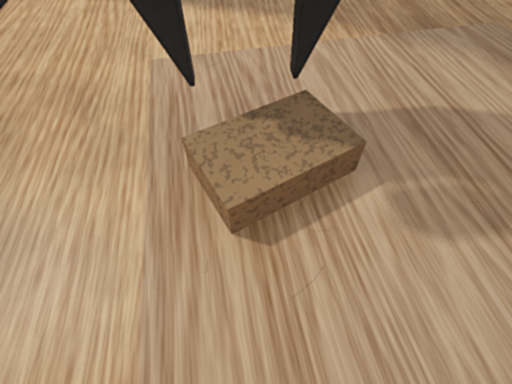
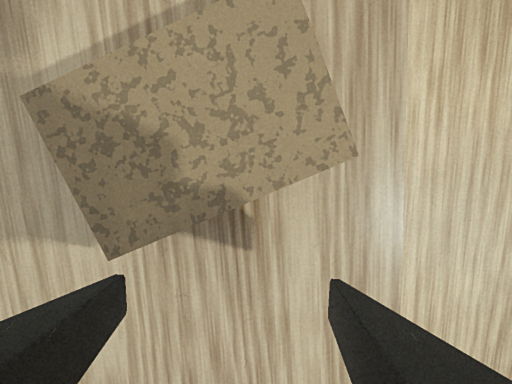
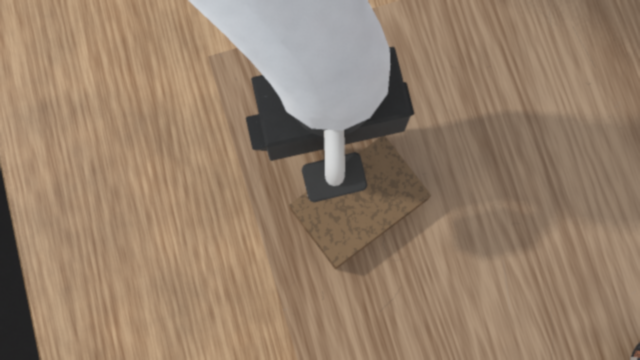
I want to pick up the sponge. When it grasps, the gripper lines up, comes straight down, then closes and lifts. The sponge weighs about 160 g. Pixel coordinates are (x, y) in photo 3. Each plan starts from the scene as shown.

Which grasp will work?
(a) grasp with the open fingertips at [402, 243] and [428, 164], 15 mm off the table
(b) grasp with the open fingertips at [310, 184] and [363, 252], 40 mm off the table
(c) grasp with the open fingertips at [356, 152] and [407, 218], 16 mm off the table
(c)

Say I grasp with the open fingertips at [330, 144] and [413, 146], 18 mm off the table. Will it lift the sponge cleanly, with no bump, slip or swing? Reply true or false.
false

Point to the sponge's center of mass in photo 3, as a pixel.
[359, 202]

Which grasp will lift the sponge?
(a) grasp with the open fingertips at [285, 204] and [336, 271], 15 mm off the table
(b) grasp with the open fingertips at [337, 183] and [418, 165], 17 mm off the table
(a)

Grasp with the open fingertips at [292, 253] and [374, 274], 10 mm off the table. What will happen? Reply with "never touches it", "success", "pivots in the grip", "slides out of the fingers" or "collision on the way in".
slides out of the fingers

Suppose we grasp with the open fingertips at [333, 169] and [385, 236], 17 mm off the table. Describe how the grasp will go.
It's held firmly, and lifts cleanly.

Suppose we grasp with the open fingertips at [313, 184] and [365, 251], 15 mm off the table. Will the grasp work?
Yes

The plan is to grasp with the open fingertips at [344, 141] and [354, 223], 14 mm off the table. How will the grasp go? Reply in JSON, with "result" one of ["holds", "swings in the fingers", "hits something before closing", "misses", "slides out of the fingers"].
{"result": "hits something before closing"}

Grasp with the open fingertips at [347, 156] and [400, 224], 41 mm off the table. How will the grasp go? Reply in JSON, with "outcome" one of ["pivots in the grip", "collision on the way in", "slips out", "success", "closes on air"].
{"outcome": "closes on air"}

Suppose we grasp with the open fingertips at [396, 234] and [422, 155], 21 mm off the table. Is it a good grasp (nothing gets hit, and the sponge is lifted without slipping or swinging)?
No.
